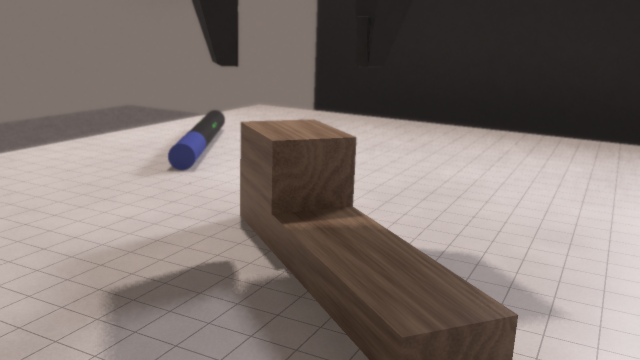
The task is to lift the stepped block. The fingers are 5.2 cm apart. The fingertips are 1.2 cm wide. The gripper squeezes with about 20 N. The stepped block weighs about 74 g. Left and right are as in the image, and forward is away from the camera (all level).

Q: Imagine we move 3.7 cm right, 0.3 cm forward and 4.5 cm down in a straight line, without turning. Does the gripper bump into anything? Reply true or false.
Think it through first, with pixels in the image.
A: Path of the gripper's tip: (299, 66) to (383, 175)
Height above the table: 7.1 cm to 2.6 cm
After 3.6 cm, a finger hits the stepped block at (296, 138).
Answer: true
